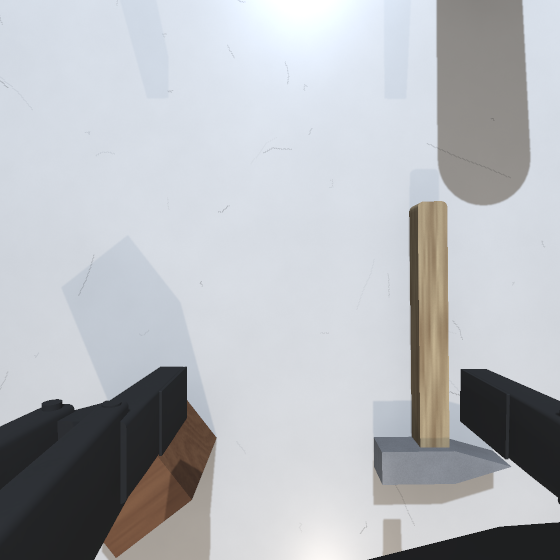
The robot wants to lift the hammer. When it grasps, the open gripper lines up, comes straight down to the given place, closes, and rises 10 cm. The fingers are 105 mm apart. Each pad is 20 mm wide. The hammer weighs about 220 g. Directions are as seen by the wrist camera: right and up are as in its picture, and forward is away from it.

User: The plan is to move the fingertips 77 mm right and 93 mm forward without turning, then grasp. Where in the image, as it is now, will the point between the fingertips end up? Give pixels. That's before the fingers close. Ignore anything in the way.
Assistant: [426, 347]

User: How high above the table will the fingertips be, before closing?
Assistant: 6 mm

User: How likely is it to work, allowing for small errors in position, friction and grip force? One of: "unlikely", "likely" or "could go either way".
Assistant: likely

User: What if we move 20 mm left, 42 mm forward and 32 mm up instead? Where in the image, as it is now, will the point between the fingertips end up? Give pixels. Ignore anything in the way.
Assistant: [273, 303]

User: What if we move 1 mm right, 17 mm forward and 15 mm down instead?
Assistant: [321, 416]

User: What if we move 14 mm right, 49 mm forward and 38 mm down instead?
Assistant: [338, 437]

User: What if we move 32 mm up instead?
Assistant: [323, 310]
